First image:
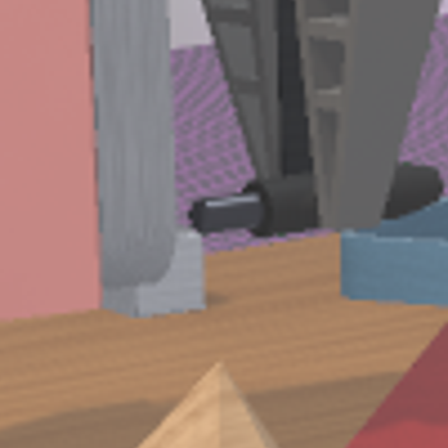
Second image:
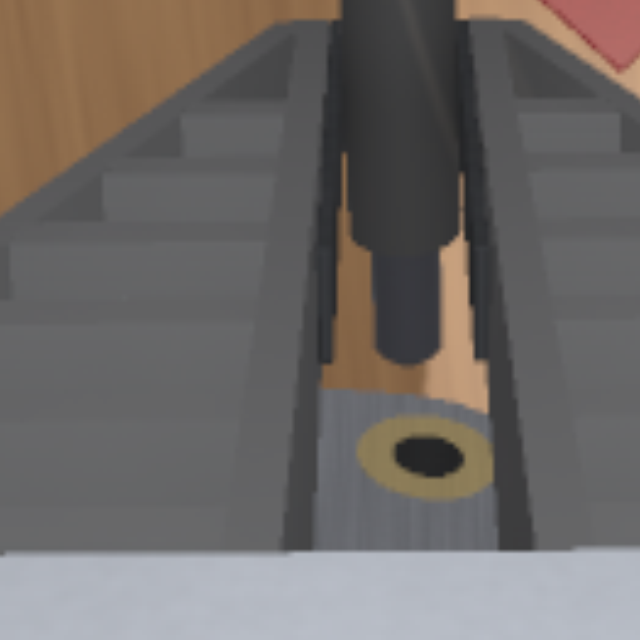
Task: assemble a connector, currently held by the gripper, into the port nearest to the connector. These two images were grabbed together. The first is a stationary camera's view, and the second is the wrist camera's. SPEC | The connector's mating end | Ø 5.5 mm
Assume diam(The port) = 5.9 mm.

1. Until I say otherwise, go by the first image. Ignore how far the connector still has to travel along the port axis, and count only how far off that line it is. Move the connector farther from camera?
No

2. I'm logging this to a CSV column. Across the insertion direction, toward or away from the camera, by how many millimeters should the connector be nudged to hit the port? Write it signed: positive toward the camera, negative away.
2.4

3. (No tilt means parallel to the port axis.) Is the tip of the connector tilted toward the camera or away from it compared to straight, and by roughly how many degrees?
Toward the camera, 7°

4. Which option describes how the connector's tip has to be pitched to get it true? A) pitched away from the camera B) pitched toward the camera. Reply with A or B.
A

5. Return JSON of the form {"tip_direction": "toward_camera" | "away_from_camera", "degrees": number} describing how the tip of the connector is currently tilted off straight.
{"tip_direction": "toward_camera", "degrees": 7}
